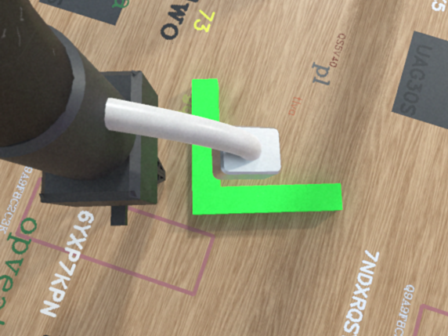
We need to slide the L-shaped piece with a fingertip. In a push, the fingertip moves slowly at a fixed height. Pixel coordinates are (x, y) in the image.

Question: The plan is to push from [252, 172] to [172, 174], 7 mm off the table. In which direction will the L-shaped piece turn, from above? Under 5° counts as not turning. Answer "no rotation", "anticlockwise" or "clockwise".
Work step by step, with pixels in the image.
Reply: In the image, it goes mostly left.
The center of mass is at [240, 170].
The push's line passes through the center of mass.
Pushing left, through the center of mass, slides it with almost no turn.
Answer: no rotation
